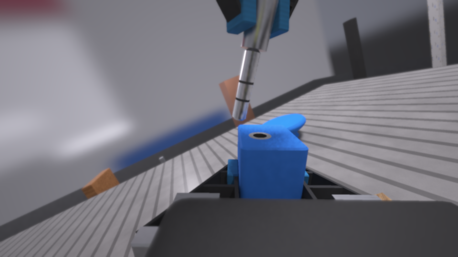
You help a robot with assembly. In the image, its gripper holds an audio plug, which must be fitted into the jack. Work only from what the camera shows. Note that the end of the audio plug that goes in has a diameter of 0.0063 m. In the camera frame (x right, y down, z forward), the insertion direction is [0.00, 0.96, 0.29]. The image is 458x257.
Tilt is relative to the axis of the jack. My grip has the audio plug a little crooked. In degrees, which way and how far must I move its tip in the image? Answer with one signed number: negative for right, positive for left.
-11.1°
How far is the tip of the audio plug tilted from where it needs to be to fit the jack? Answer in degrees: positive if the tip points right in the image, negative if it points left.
-11.1°
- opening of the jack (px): (259, 135)
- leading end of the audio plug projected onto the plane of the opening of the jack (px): (238, 135)
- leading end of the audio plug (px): (238, 119)
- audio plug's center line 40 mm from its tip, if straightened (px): (239, 21)
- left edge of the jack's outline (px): (252, 135)
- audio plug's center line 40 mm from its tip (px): (259, 20)
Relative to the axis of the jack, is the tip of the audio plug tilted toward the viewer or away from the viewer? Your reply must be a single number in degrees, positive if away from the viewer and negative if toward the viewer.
3.7
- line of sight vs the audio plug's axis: 72.7 degrees
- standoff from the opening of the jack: 8.0 mm
